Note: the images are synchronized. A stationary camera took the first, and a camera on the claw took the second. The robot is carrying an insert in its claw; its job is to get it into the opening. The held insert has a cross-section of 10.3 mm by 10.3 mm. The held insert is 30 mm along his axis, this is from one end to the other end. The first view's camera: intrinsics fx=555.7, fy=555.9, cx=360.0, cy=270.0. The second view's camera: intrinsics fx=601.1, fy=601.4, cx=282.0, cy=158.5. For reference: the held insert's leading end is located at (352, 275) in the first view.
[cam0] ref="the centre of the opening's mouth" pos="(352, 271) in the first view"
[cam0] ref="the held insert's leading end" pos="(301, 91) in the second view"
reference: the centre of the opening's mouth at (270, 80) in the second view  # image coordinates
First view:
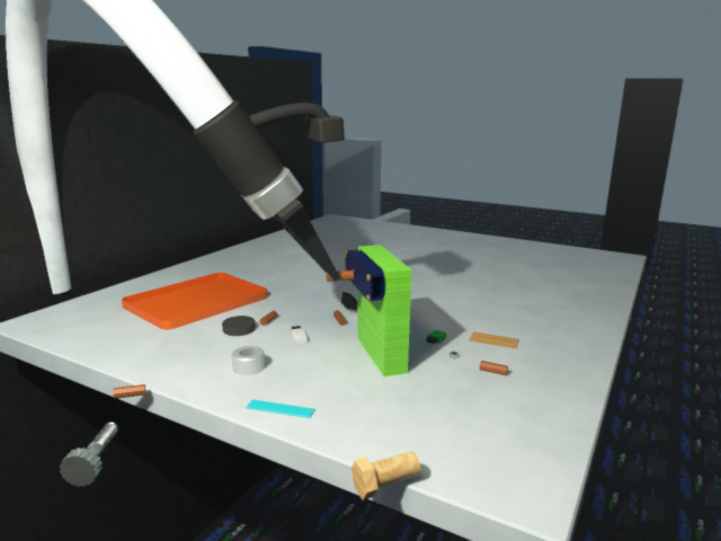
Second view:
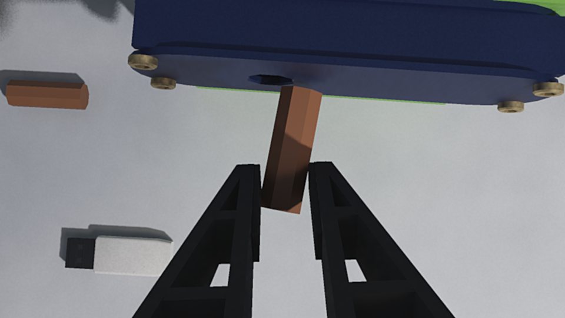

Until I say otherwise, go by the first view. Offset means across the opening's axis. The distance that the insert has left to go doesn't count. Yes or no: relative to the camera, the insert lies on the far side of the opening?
No
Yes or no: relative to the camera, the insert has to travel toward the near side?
No
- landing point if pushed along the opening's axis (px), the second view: (302, 83)
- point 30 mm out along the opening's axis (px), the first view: (327, 274)
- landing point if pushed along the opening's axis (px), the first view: (354, 274)
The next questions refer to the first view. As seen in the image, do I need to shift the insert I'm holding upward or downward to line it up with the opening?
upward
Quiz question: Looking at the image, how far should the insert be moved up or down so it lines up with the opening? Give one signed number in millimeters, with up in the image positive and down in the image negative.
+3.5 mm
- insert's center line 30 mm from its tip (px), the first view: (326, 276)
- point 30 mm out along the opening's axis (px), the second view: (261, 200)
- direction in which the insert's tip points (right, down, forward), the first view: [0.99, -0.06, 0.16]
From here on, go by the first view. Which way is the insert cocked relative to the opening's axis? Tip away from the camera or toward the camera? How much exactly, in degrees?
toward, 7°
